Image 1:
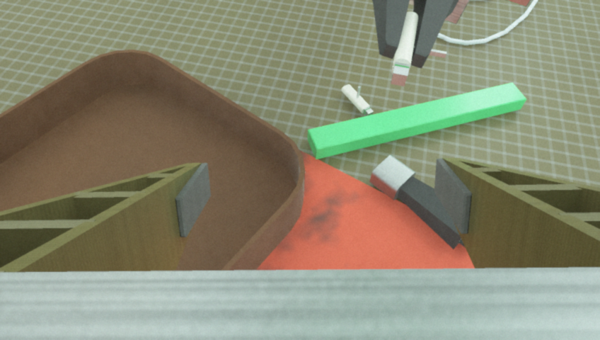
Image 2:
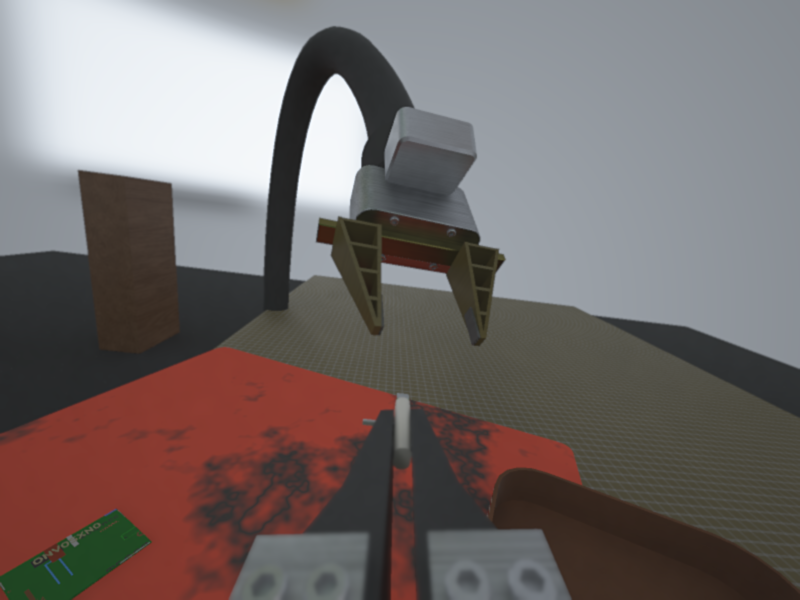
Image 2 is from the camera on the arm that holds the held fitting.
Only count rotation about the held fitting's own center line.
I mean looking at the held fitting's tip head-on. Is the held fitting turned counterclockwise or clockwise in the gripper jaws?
Counterclockwise
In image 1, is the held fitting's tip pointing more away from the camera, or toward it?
Toward
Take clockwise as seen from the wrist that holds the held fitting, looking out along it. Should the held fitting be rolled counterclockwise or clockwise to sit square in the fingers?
Counterclockwise
